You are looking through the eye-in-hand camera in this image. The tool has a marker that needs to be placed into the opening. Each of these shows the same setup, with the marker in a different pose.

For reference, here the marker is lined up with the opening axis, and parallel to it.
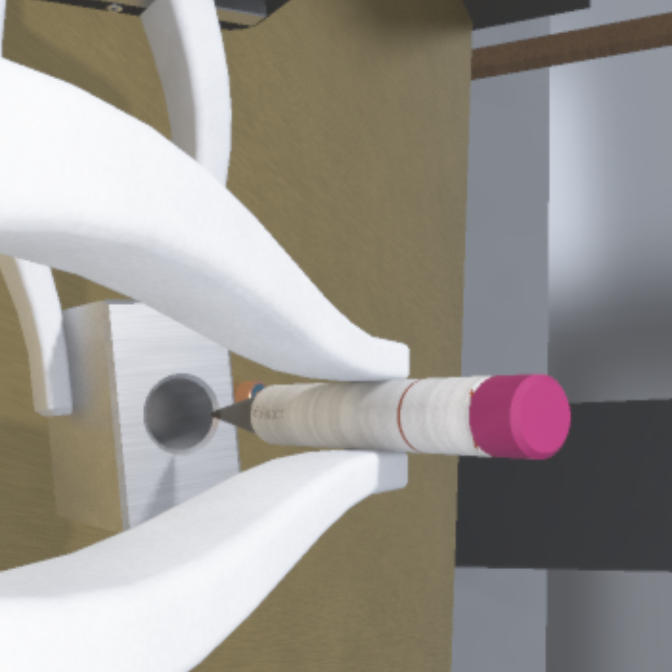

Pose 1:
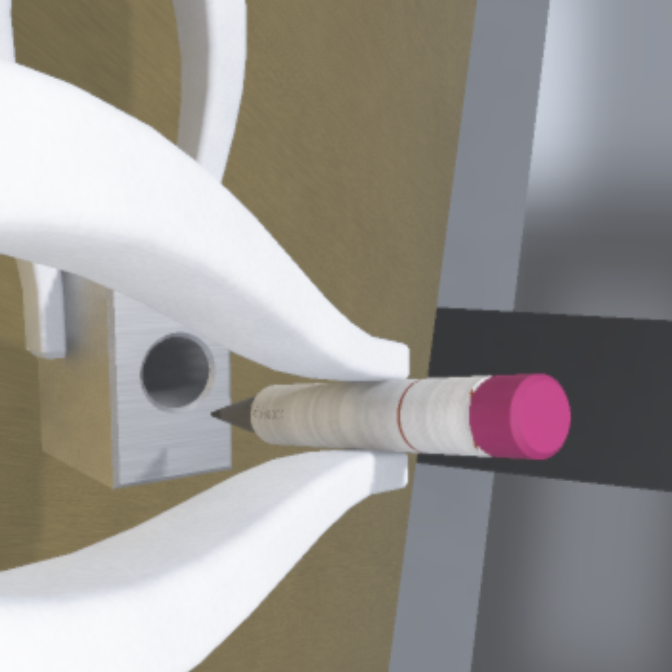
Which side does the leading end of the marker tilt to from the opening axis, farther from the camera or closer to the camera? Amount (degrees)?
farther, 5°

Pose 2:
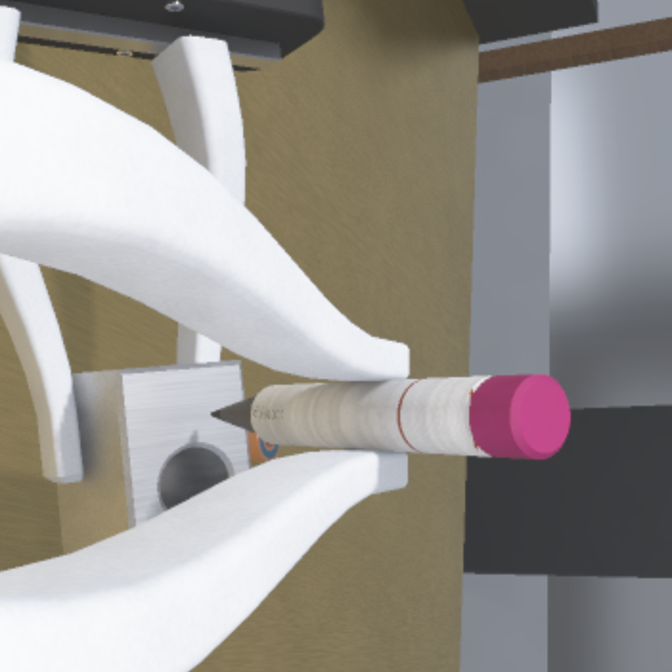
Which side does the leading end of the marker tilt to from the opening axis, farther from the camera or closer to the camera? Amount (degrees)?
0°
